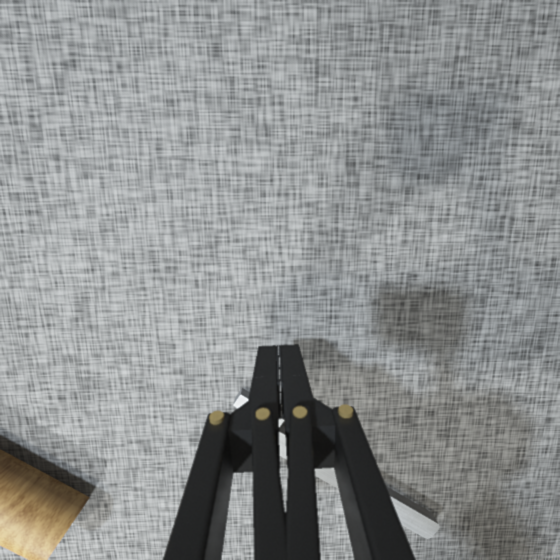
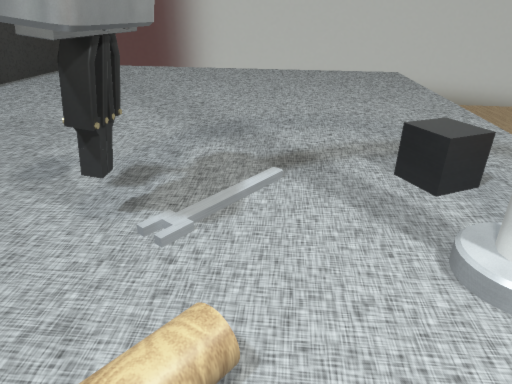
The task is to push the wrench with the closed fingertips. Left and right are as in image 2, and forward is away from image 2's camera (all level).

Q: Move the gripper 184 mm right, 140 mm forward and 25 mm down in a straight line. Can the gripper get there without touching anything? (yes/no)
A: yes
